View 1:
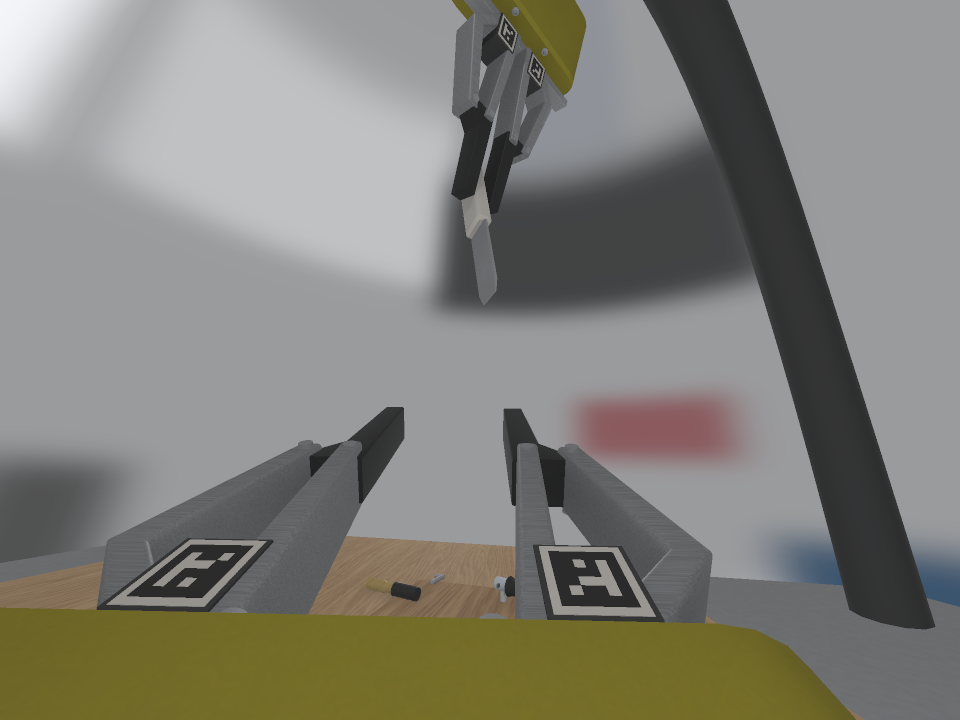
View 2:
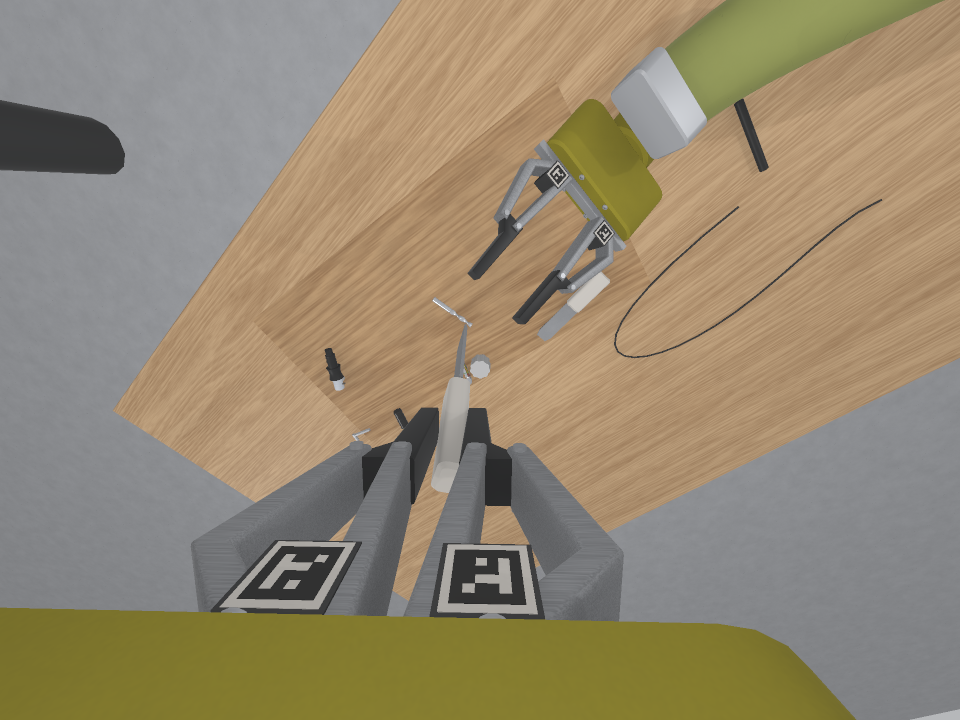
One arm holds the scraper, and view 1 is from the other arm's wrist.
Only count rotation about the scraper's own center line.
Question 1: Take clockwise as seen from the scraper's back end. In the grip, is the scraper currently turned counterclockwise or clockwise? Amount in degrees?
16.3 degrees clockwise
